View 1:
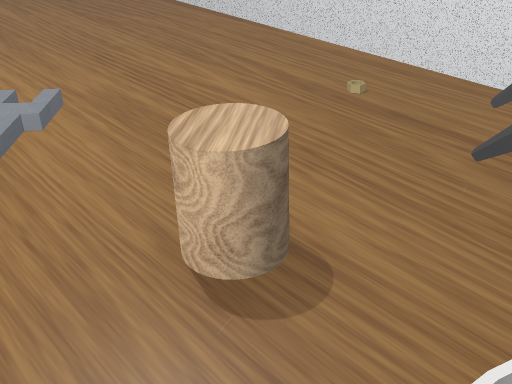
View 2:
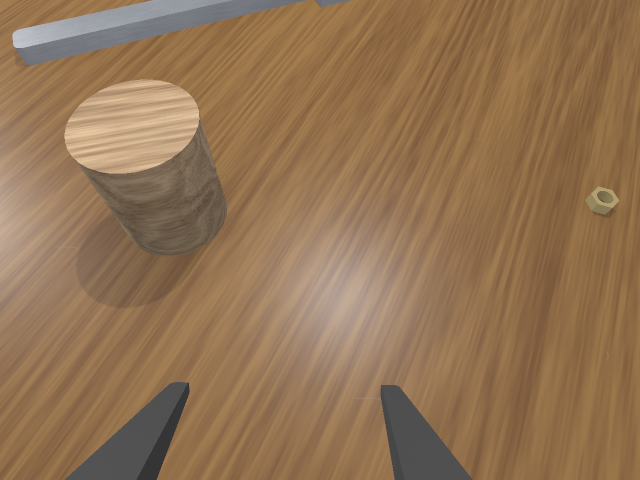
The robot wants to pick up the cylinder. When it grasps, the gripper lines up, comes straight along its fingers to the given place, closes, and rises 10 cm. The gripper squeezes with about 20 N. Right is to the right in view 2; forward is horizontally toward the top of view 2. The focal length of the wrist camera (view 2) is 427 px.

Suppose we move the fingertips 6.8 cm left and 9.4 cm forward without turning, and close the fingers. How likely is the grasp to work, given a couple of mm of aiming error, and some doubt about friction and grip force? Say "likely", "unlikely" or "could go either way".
likely
